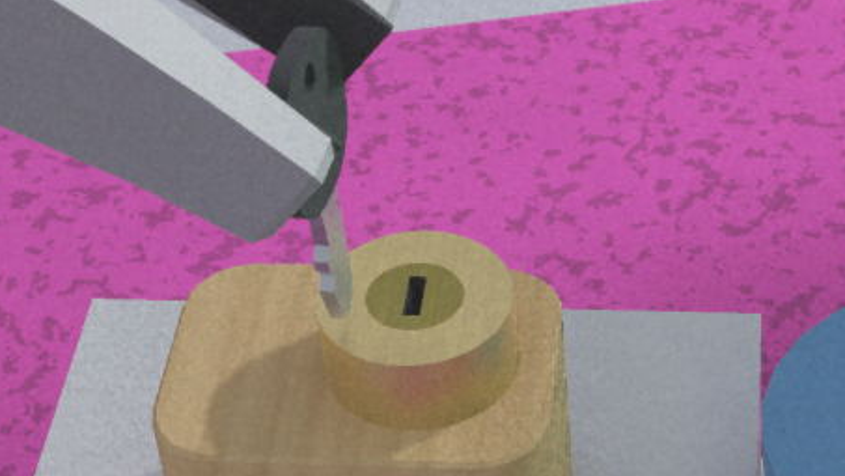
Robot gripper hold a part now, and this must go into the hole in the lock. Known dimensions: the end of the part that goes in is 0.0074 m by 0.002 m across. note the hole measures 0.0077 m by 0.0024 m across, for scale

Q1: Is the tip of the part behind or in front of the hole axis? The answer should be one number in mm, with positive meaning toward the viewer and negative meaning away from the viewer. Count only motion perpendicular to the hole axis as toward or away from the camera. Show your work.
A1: Leading end at (340, 313), hole at (414, 296)
Gap along the axis ≈ 2.8 mm
Pushed straight in, it lands at (343, 329)
Its miss has a component of 23.3 px toward the viewer
Scale that way ≈ 5.06 px/mm
Offset = 23.3 / 5.06 = 4.6 mm
Final answer: 4.6

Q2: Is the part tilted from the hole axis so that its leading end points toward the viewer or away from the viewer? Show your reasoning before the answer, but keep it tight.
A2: Leading end at (340, 313)
30 mm back along its center line: (307, 126)
If it were straight, that would be at (316, 137)
The difference has a component of 12.6 px away from the viewer
At about 4.95 px/mm, that's 12.6 / 4.95 = 2.5 mm
Its top leans asin(2.5 / 30) = 5° that way, so its leading end points toward the viewer
Final answer: toward

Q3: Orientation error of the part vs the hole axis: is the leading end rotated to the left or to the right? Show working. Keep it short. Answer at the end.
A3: Leading end at (340, 313)
30 mm back along its center line: (307, 126)
If it were straight, that would be at (316, 137)
The difference has a component of 8.0 px to the left
At about 8.01 px/mm, that's 8.0 / 8.01 = 1.0 mm
Its top leans asin(1.0 / 30) = 2° that way, so its leading end points to the right
Final answer: right

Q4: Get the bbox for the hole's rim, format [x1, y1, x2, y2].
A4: [402, 276, 427, 316]

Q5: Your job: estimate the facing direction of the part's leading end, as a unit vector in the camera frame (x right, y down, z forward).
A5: [0.11, 0.82, 0.57]

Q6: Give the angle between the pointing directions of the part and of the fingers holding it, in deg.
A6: 48
